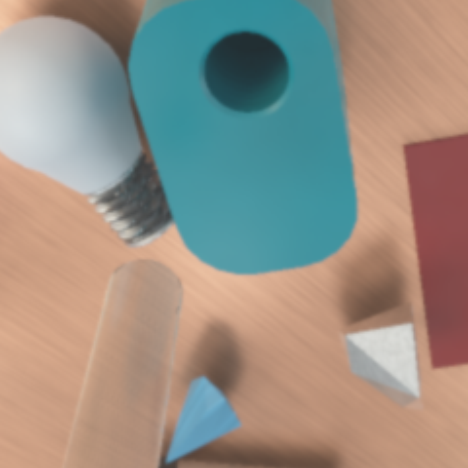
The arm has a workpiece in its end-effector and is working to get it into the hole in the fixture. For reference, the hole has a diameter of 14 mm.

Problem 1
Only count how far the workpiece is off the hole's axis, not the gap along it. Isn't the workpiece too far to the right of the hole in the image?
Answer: No
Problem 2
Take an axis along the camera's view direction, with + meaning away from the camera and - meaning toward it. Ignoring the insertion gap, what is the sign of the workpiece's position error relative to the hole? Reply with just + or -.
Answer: +
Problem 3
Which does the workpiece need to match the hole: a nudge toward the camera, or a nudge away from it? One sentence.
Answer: It needs a nudge toward the camera.
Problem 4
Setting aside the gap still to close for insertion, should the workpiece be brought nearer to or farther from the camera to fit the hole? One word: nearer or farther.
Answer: nearer
